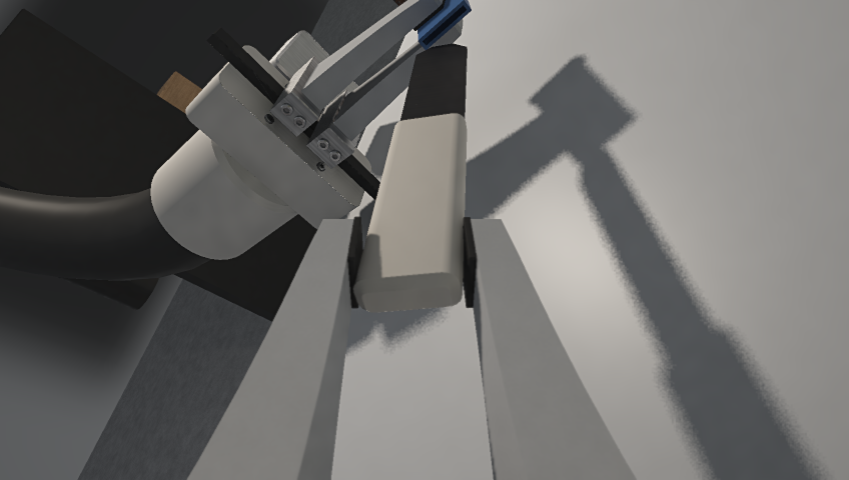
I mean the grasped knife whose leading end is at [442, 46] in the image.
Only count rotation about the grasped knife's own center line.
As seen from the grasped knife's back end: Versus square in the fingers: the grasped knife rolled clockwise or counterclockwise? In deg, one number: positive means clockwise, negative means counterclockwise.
-11.2
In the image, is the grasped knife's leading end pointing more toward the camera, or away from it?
away
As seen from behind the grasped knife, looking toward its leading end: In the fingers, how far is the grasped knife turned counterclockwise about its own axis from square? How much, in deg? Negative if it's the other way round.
11.2
